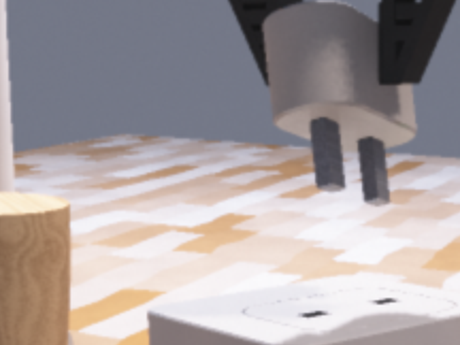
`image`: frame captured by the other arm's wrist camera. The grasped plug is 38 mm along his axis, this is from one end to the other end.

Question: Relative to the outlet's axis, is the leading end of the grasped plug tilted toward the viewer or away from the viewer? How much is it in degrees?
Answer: 18 degrees toward
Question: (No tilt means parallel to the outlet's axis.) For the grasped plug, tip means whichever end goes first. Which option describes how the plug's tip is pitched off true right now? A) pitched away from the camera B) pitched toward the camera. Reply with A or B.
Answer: B
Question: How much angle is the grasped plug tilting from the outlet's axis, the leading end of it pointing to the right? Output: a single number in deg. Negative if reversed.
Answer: 5
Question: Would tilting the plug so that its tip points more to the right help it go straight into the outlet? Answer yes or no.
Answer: no
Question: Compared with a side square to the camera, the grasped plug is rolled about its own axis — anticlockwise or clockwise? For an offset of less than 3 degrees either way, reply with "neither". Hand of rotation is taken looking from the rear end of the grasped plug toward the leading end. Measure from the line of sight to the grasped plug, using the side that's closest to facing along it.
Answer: Clockwise
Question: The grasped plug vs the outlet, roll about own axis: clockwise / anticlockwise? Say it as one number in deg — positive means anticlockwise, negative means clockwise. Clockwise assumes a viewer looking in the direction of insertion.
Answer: 21
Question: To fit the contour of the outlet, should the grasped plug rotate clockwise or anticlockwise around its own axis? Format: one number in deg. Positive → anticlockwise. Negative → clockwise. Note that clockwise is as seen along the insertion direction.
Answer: -21
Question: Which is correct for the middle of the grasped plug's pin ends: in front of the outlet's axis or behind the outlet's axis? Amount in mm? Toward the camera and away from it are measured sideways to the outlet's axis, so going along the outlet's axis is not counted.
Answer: Can't tell exactly from this view: somewhere between 2.0 mm in front and 9.0 mm behind. I'd look again from closer, or from another side.
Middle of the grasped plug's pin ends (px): (355, 197)
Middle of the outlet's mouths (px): (350, 307)
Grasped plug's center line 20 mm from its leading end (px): (346, 111)
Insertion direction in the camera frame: [0.02, 0.96, 0.29]
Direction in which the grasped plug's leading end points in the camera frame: [0.11, 0.99, -0.03]
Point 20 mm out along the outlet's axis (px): (348, 222)
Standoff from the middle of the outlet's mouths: 25.4 mm
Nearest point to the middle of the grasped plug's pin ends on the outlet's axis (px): (348, 198)
